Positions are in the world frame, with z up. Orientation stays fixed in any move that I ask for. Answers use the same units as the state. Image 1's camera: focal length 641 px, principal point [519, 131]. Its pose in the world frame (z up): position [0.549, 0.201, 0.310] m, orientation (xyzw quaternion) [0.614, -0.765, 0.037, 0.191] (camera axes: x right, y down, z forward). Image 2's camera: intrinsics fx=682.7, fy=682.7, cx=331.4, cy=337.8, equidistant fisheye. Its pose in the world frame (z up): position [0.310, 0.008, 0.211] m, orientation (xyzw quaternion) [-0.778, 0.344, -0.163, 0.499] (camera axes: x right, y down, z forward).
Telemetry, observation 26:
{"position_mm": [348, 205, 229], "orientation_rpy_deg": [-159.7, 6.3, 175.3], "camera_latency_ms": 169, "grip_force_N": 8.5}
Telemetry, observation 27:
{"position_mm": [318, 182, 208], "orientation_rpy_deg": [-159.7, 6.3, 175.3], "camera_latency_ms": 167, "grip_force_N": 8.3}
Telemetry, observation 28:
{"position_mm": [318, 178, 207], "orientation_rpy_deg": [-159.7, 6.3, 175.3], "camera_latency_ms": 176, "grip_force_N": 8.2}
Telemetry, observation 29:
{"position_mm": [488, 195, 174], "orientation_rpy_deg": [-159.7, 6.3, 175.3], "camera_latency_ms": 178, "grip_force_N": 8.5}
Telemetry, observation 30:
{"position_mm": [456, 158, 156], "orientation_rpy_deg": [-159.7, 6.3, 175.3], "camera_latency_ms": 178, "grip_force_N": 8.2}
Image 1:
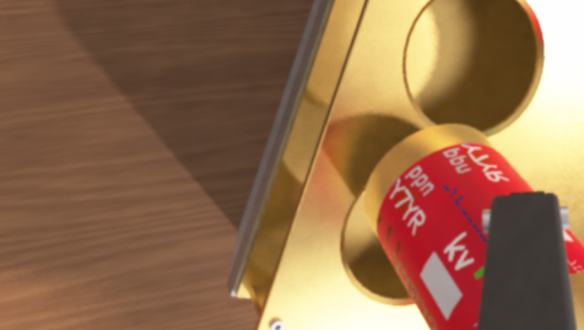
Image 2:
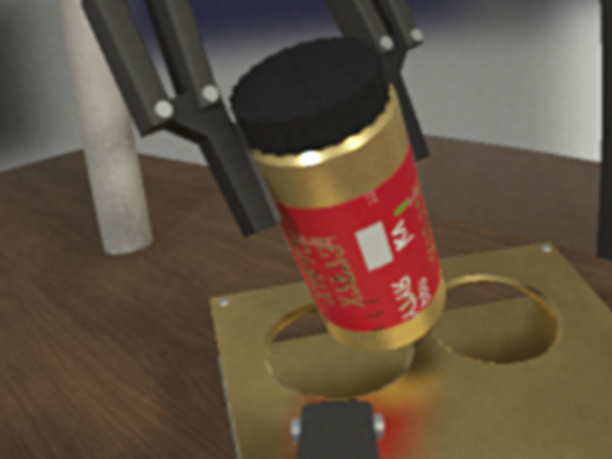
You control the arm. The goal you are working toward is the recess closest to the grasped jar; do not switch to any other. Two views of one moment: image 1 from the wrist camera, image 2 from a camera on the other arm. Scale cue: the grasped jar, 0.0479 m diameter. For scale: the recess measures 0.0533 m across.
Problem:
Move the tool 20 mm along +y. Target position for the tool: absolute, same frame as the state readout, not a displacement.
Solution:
[456, 178, 156]
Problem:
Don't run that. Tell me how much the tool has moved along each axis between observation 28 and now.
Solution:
[138, -20, -51]
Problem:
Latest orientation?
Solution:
[-159.7, 6.3, 175.3]
